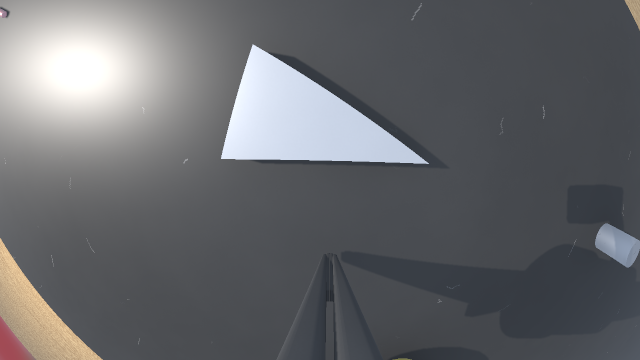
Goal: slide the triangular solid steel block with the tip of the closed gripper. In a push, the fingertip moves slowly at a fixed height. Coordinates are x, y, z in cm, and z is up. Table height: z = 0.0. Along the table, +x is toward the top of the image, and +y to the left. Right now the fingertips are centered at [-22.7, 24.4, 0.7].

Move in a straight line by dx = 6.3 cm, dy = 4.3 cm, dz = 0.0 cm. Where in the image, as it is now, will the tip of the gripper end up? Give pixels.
[240, 135]

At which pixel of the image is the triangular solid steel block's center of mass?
[301, 120]

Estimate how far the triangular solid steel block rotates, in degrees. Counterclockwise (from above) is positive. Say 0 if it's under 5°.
-19

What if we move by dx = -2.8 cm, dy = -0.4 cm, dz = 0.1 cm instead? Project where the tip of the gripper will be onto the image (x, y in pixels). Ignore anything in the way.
[335, 301]
